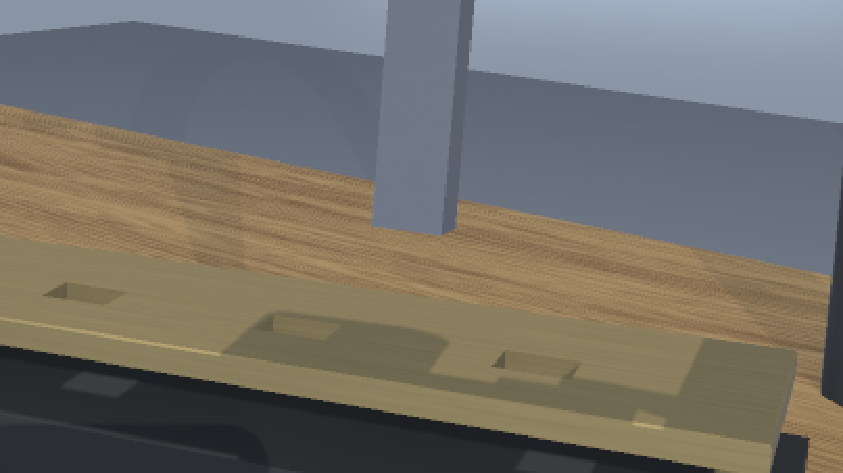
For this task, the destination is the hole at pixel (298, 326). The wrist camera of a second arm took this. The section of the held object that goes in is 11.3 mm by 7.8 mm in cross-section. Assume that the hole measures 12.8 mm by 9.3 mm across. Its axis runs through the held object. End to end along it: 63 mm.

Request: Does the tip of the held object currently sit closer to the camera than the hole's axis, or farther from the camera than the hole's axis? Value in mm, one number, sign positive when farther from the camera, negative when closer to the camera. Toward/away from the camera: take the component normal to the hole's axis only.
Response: -20.5
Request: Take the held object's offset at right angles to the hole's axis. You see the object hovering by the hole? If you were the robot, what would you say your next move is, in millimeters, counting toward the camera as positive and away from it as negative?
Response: -20.5 mm
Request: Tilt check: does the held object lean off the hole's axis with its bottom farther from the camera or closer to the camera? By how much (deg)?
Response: 4° closer
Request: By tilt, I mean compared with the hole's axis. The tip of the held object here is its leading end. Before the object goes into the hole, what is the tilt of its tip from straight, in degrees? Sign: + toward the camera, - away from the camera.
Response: +4°
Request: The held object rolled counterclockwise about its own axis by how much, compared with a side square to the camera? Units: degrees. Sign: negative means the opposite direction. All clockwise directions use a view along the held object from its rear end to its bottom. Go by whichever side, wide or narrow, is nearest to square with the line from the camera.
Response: -16
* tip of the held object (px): (413, 227)
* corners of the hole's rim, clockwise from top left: (253, 329), (274, 314), (342, 324), (324, 340)
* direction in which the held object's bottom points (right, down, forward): [-0.06, 0.99, 0.13]
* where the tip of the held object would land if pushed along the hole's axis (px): (406, 372)
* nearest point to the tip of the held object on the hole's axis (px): (303, 192)
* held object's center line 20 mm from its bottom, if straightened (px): (420, 100)
